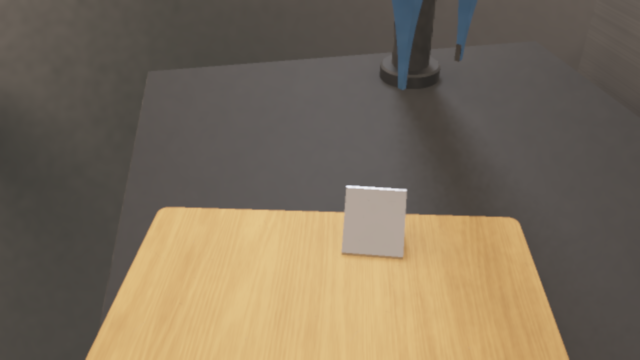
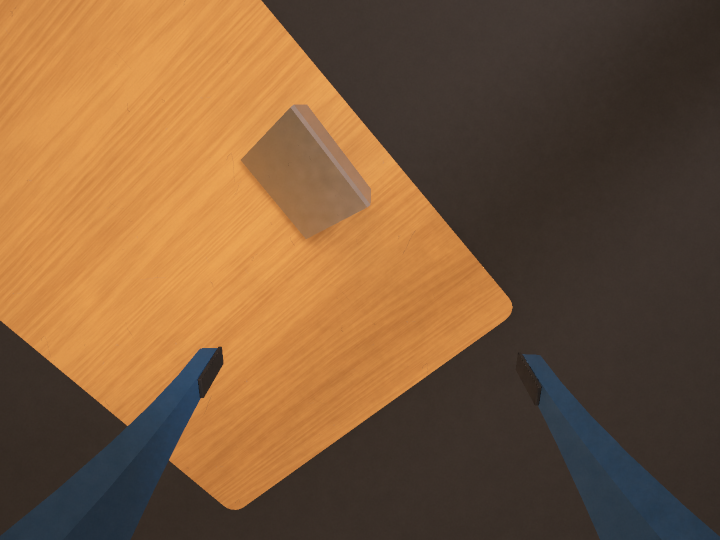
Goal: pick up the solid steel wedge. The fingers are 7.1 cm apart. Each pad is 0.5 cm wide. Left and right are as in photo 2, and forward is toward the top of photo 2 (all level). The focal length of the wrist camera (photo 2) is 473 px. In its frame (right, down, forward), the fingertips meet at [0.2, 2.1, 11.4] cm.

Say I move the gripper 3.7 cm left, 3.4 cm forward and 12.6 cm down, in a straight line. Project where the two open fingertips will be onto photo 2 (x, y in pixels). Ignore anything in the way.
[217, 158] and [367, 159]

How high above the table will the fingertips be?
4.1 cm

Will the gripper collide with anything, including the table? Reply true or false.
false

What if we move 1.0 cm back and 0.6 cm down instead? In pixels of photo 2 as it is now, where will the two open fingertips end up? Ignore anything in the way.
[233, 377] and [505, 383]

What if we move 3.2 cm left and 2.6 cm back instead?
[113, 441] and [382, 448]

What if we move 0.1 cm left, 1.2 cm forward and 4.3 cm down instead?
[254, 256] and [477, 260]

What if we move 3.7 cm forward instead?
[206, 204] and [535, 209]
